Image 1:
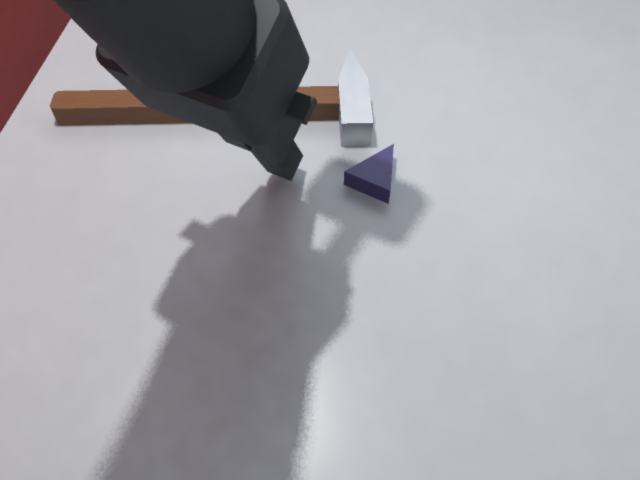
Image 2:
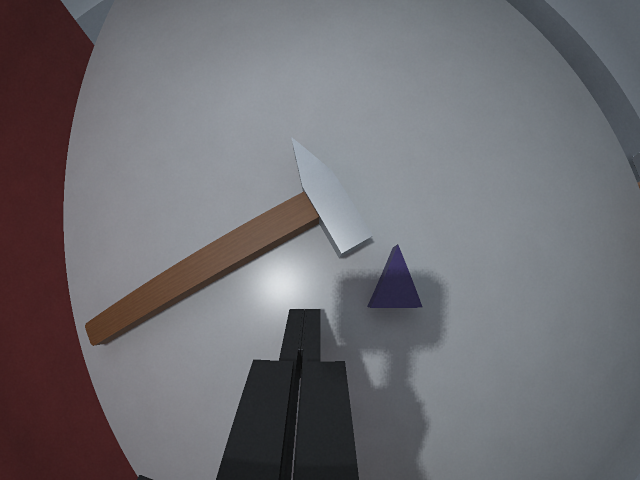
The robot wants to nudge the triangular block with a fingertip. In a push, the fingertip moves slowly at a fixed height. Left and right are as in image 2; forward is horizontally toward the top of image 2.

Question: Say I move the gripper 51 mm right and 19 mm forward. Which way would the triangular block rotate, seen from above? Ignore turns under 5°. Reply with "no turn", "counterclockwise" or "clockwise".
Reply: counterclockwise

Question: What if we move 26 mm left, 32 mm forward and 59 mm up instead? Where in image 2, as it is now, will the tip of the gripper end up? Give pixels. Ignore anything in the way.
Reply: (240, 263)
